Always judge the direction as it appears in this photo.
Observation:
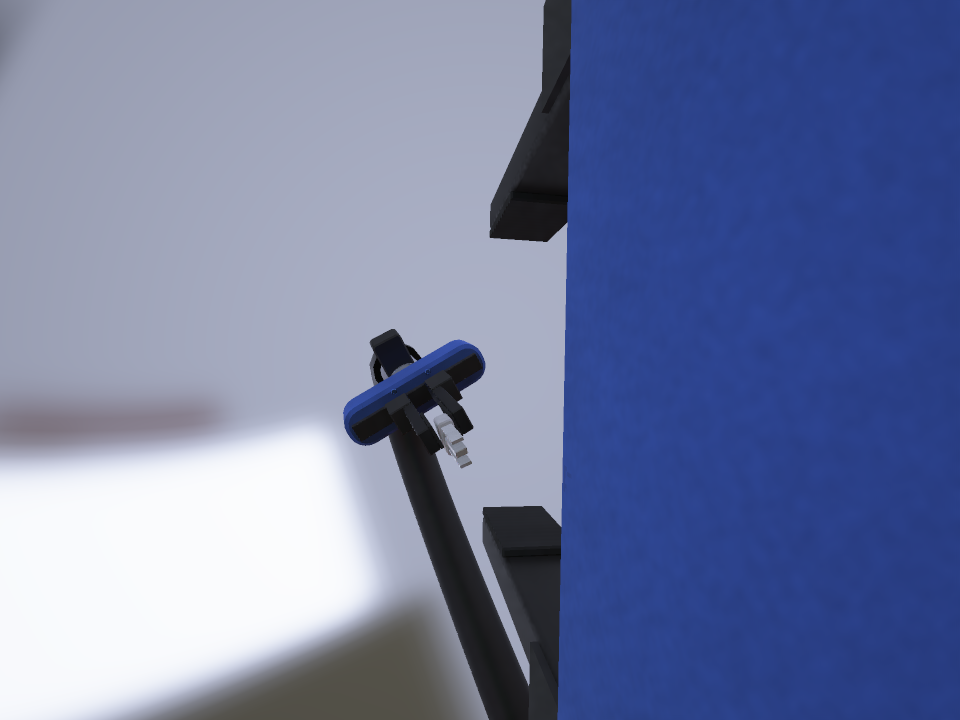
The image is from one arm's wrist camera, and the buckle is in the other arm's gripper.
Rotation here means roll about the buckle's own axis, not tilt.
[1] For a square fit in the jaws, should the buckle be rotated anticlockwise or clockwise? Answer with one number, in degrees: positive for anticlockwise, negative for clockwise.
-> 9
